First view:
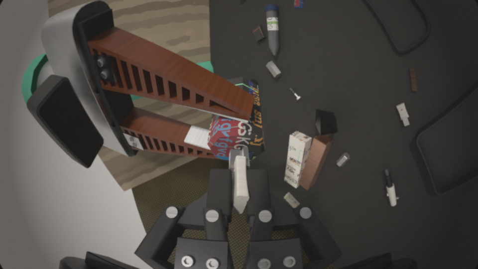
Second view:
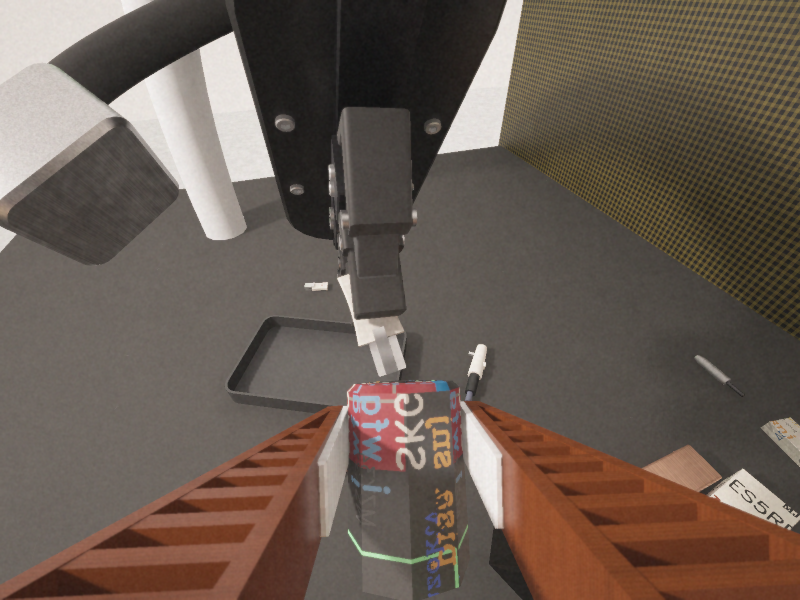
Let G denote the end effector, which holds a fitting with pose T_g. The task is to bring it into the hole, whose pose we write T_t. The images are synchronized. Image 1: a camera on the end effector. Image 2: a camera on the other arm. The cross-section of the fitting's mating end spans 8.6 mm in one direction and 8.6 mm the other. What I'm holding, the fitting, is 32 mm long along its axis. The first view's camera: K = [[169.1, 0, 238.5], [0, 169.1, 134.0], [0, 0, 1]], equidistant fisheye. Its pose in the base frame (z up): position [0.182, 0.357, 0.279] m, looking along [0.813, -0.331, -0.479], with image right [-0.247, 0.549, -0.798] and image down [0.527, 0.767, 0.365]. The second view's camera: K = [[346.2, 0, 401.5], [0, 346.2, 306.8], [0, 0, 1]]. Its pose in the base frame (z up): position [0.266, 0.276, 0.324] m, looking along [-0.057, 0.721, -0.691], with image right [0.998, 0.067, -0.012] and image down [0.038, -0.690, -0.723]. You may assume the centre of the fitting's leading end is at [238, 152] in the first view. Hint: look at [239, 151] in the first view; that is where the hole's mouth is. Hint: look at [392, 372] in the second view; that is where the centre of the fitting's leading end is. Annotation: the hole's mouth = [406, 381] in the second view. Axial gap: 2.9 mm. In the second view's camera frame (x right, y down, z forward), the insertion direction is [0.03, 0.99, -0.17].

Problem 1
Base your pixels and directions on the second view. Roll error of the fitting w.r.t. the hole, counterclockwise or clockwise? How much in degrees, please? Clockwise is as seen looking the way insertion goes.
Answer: Clockwise, 1 degree

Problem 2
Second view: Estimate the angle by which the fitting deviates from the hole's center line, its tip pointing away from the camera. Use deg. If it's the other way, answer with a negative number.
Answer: 1

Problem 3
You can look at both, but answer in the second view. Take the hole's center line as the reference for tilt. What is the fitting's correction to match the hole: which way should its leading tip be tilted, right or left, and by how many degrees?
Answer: Left, 17 degrees

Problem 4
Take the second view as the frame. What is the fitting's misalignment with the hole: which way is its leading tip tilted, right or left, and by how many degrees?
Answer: Right, 17 degrees
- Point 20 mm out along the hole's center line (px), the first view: [238, 186]
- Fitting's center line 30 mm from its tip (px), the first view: [239, 202]
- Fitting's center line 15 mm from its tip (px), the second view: [376, 323]
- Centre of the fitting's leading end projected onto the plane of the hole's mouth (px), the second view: [392, 382]
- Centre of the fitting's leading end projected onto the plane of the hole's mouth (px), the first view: [238, 147]

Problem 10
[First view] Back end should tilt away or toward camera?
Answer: away

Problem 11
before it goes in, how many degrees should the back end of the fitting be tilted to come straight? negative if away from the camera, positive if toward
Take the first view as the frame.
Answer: -16°
